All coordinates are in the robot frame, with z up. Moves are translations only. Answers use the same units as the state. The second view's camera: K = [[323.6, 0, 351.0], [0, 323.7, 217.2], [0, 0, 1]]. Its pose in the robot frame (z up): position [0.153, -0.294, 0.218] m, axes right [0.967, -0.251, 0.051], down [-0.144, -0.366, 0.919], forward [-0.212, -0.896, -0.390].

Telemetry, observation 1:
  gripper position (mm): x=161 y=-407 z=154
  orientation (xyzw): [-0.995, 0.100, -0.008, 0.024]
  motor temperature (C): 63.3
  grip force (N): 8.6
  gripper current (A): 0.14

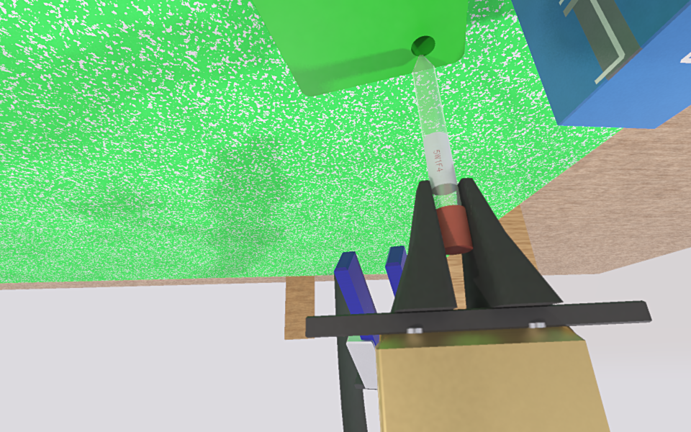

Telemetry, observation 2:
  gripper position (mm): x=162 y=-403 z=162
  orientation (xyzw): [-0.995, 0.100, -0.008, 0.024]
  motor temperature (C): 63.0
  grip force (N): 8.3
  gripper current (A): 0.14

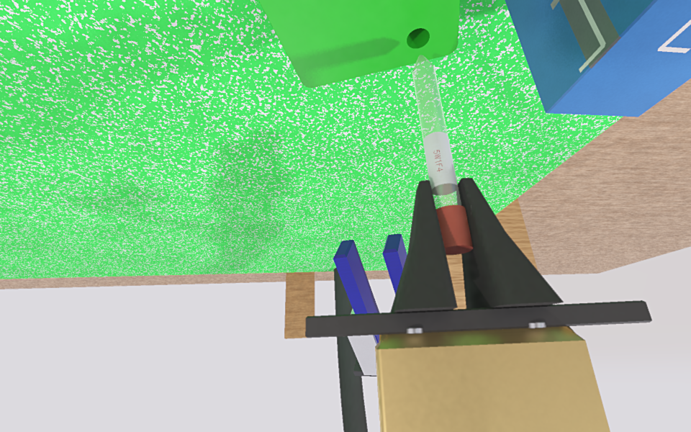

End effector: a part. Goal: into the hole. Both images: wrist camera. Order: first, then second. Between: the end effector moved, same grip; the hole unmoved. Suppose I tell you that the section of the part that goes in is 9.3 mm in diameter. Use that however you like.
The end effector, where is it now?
x=162 y=-403 z=162
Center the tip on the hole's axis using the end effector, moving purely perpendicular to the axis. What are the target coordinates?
x=162 y=-403 z=162
